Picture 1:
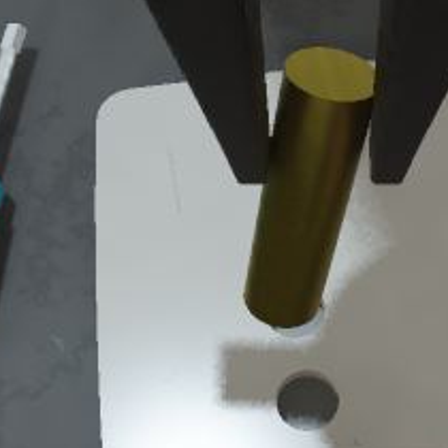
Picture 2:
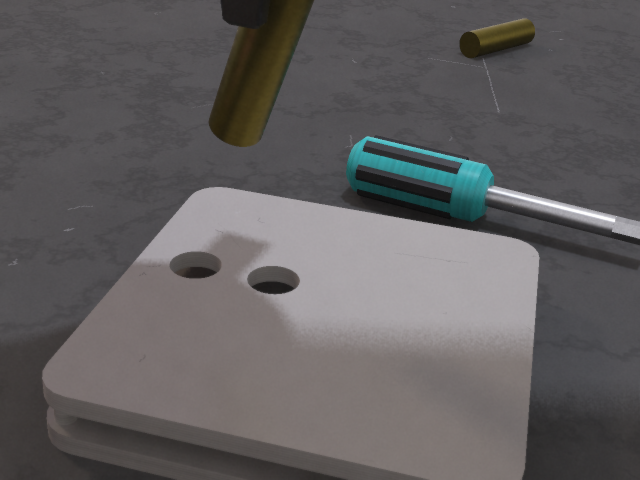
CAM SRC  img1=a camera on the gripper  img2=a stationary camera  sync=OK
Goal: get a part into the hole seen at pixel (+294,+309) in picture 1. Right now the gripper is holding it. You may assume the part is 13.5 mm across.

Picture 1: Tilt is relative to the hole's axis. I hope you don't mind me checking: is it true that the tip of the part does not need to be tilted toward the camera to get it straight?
Yes
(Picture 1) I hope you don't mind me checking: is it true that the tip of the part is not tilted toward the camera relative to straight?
No
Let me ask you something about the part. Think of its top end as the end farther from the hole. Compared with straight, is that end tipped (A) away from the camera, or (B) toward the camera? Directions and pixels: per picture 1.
A
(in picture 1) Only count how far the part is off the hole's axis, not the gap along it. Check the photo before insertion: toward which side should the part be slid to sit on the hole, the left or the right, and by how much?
The right, 2.4 mm
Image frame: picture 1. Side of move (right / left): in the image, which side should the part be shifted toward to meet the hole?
Right
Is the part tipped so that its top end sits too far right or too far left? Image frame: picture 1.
right
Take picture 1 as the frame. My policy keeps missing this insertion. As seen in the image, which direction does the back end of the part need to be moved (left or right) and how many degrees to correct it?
Left, 13 degrees
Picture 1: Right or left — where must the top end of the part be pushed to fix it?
It must be pushed to the left.
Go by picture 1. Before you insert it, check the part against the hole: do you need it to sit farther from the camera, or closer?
Farther
